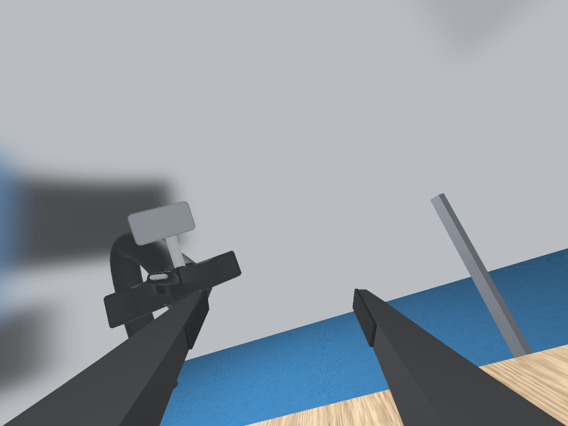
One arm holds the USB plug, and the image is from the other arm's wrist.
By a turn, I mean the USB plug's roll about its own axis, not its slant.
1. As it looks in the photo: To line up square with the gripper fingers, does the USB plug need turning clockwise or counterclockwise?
counterclockwise
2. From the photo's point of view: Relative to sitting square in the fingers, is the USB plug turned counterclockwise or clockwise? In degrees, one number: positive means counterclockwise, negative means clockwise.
-15.6
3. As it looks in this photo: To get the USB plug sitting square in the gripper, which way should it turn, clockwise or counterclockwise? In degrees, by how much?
counterclockwise, 15.6°
